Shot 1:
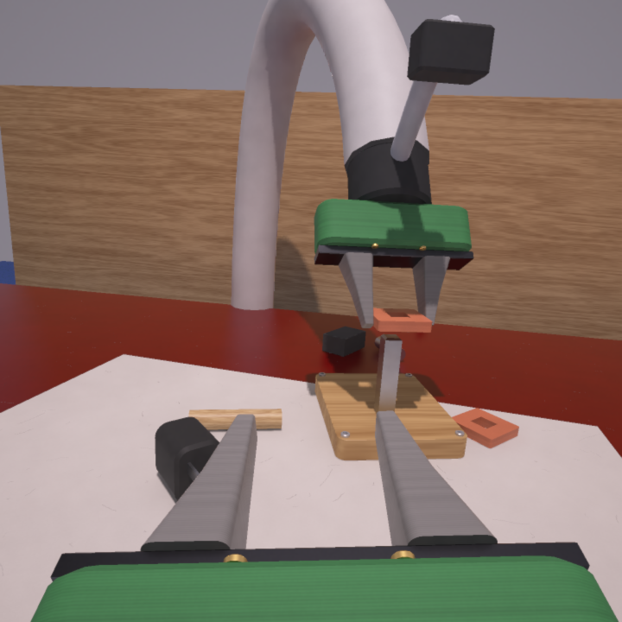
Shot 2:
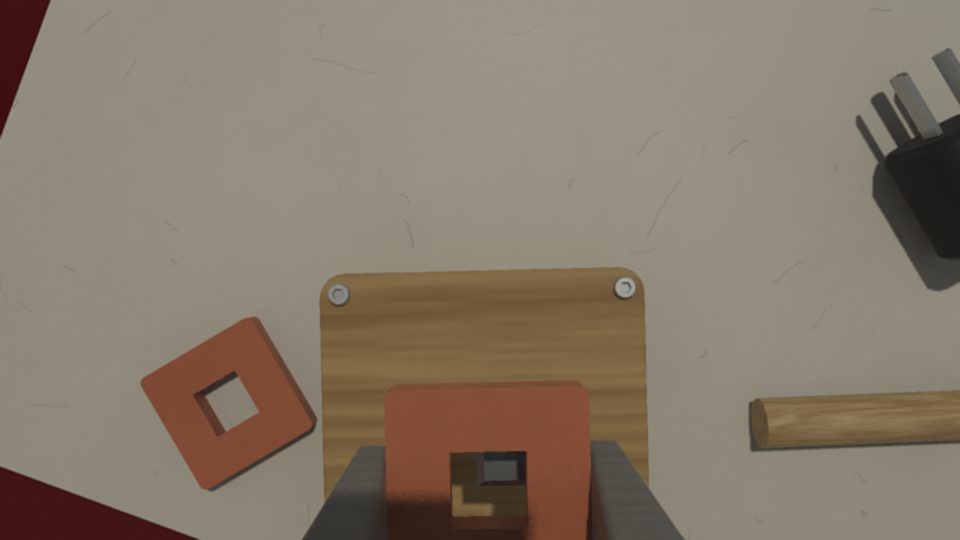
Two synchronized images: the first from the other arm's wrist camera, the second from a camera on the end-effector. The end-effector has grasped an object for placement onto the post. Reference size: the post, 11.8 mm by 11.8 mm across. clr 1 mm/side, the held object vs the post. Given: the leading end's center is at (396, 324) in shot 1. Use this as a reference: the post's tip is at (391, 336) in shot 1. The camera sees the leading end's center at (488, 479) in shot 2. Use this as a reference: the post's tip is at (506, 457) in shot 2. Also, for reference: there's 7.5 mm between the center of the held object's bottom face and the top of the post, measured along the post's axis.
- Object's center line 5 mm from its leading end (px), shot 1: (397, 317)
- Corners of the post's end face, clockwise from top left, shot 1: (383, 334), (395, 334), (399, 338), (387, 337)
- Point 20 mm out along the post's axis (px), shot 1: (394, 307)
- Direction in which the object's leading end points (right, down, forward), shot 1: [-0.05, 0.97, 0.23]
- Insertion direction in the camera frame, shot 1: [-0.06, 0.97, 0.23]
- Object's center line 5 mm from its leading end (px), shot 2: (488, 486)
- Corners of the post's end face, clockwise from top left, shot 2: (483, 435), (528, 434), (529, 479), (484, 480)
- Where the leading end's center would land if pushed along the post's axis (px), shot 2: (488, 468)
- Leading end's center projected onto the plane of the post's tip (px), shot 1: (395, 335)
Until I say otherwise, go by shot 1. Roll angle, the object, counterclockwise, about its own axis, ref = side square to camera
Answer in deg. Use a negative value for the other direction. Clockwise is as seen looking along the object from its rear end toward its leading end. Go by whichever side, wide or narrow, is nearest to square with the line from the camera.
19
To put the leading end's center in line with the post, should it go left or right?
Left
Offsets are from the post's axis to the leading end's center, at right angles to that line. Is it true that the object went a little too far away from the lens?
Yes
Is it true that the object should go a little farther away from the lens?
No
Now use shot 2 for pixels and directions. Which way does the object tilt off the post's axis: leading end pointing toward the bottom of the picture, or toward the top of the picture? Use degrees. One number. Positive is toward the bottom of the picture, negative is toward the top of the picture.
0
